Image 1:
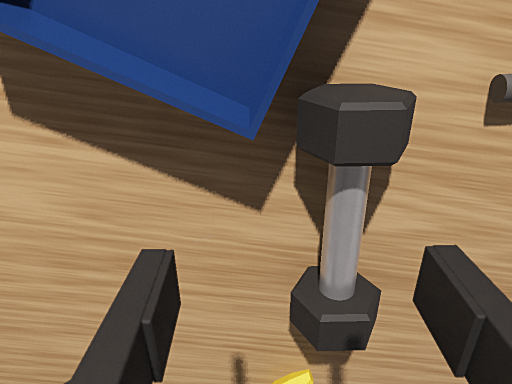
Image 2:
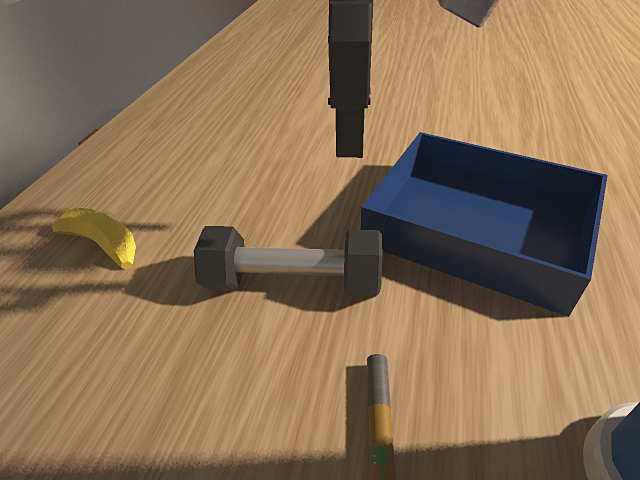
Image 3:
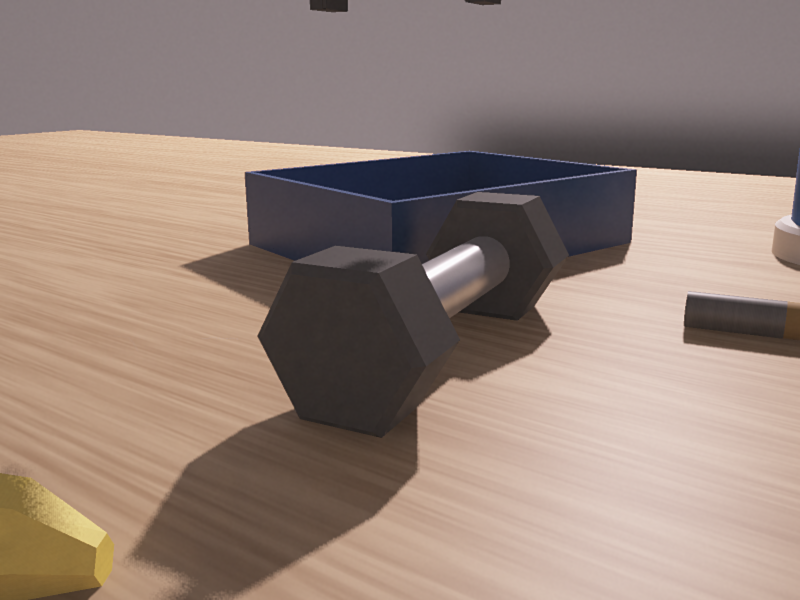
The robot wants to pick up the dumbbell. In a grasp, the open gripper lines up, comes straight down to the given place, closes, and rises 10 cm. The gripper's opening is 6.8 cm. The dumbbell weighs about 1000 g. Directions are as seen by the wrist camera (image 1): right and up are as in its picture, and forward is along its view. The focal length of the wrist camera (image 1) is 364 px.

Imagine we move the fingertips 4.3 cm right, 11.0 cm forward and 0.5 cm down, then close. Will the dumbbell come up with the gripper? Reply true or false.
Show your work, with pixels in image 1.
Open fingertips: (292, 242) and (408, 240)
Their height above the table: 4.3 cm
Way in: clear.
Between the pads: nothing. They close 0.4 cm short of it.
Answer: false

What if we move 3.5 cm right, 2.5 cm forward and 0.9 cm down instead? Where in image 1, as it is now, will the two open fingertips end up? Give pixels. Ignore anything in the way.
(293, 285) and (485, 282)

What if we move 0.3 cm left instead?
(167, 277) and (407, 273)

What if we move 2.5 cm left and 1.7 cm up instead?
(88, 218) and (329, 215)

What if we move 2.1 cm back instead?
(157, 299) and (460, 295)

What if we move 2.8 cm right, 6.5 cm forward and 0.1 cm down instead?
(269, 246) and (416, 244)

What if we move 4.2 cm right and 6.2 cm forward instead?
(299, 244) and (449, 242)
